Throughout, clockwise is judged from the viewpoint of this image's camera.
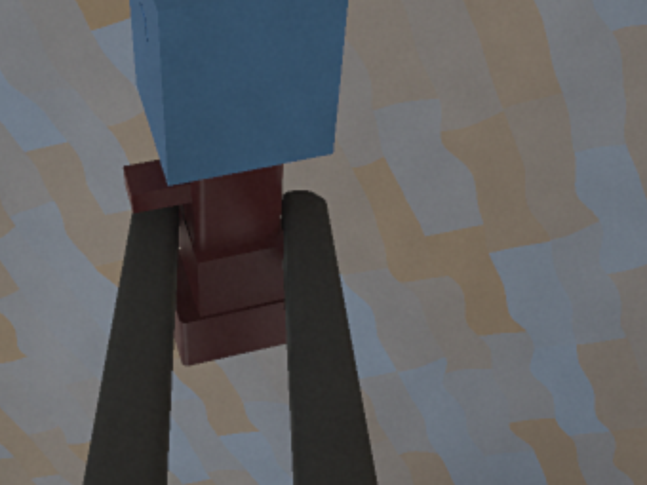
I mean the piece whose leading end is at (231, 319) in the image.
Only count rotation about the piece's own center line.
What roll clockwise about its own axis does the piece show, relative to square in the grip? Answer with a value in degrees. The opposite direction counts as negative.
-15

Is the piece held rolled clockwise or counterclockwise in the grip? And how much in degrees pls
Counterclockwise, 15°
